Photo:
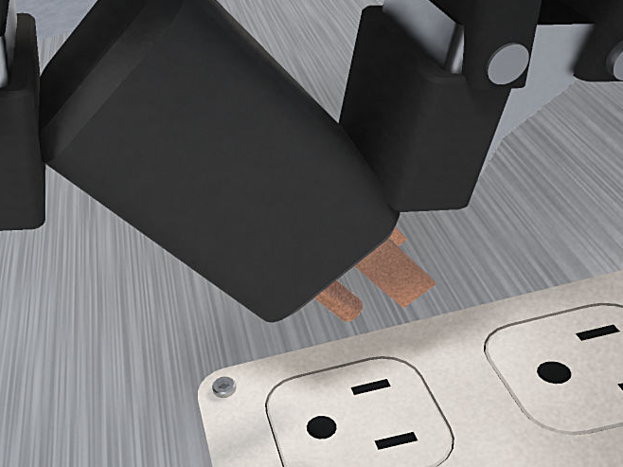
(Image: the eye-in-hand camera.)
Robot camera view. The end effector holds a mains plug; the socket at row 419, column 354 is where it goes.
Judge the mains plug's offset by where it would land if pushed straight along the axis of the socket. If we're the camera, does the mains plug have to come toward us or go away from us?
toward us

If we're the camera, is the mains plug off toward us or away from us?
away from us

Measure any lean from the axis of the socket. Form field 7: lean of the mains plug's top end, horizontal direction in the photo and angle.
Left, 33°

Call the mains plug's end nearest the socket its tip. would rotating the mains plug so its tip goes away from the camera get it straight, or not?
no

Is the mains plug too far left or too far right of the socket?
right
